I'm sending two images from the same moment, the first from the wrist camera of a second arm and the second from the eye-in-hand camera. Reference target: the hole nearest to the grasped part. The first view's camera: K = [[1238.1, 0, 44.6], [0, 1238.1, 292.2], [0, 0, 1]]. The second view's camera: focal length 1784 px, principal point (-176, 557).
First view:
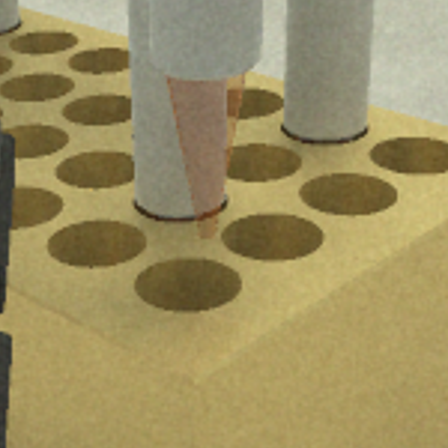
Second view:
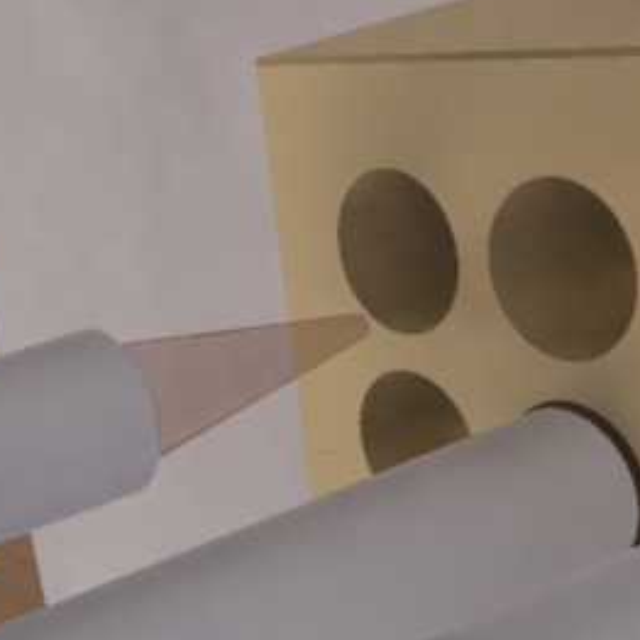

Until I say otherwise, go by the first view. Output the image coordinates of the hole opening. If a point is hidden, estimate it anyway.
(187, 283)
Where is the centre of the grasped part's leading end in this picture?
(207, 235)
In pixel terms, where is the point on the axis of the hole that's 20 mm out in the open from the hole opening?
(185, 162)
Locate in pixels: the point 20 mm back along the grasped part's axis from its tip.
(206, 113)
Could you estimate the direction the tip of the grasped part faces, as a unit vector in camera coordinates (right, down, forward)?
[0.07, 0.85, 0.52]
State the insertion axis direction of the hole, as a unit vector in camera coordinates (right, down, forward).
[0.07, 0.86, 0.51]
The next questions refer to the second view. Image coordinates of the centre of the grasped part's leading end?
(361, 325)
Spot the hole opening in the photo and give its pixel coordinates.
(395, 252)
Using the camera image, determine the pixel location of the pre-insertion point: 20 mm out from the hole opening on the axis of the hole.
(225, 312)
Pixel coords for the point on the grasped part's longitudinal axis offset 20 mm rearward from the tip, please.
(186, 385)
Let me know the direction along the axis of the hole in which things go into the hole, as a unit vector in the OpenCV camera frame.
[0.88, -0.33, 0.34]
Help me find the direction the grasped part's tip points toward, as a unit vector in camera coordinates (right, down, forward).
[0.89, -0.31, 0.33]
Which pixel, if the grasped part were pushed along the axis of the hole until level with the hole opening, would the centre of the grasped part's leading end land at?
(408, 308)
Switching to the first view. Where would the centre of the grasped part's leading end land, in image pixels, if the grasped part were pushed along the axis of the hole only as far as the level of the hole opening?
(207, 268)
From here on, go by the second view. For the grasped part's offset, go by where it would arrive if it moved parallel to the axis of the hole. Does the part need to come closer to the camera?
Yes.
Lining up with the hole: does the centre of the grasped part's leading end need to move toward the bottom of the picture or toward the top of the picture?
Up
